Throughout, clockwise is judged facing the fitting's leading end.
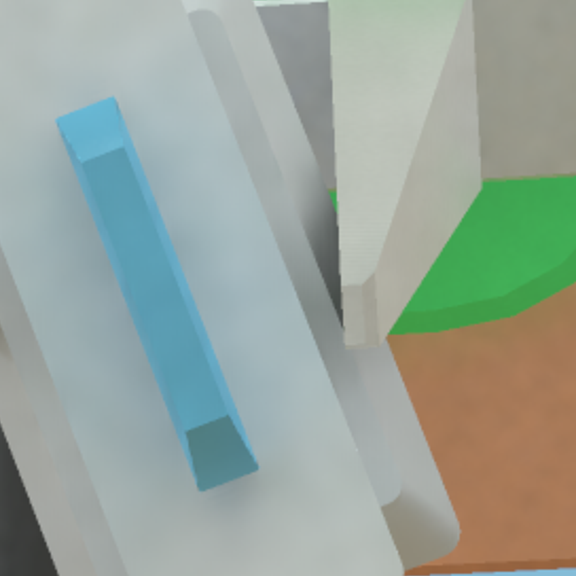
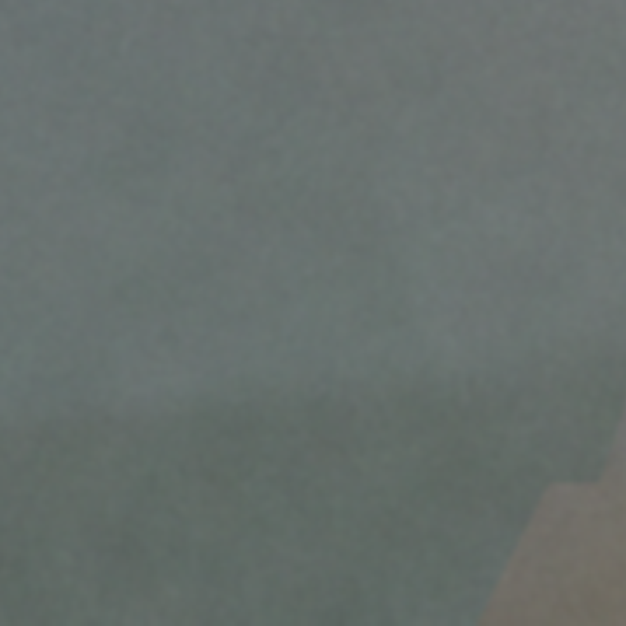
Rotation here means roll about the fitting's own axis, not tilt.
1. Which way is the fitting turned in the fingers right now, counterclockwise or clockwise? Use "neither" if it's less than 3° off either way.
Counterclockwise
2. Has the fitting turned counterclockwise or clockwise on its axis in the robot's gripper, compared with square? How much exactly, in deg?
18° counterclockwise
